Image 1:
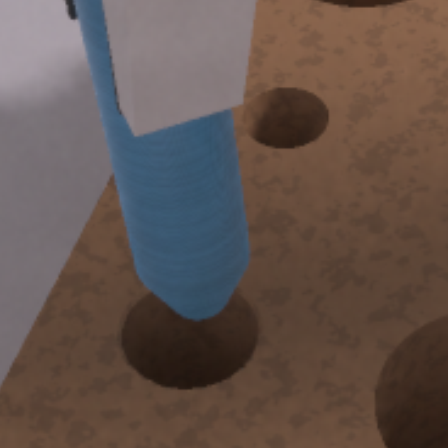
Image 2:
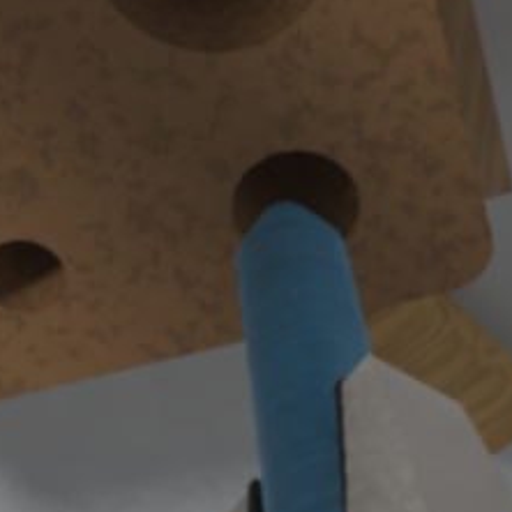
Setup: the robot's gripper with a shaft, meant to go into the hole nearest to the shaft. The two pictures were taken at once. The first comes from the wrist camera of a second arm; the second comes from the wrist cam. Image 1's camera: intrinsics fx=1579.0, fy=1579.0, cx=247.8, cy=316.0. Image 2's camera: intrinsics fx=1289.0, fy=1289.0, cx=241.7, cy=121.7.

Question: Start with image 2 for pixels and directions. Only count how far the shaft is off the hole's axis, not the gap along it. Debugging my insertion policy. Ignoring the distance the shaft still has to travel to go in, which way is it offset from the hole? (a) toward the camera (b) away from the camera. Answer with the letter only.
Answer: a
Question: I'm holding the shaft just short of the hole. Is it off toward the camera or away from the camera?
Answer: It's off toward the camera.
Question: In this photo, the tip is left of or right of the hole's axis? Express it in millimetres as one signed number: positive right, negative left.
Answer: -2
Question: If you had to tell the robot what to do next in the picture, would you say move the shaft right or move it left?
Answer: I'd say move it right.
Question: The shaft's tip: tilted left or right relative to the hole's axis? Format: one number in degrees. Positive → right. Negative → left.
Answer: -3.4
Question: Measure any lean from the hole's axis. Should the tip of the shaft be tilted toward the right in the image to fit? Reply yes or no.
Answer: yes
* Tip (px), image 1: (199, 295)
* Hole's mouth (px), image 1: (189, 330)
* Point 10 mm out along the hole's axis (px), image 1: (184, 291)
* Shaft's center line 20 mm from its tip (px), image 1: (185, 216)
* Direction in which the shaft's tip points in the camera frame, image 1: [0.08, 0.58, 0.81]
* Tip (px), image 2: (285, 225)
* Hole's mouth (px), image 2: (295, 208)
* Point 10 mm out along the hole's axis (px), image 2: (298, 239)
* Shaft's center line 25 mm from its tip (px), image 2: (301, 313)
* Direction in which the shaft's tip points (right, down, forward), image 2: [-0.07, -0.46, 0.89]
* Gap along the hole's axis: 7 mm
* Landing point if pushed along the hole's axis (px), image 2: (283, 203)
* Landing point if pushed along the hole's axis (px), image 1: (202, 324)
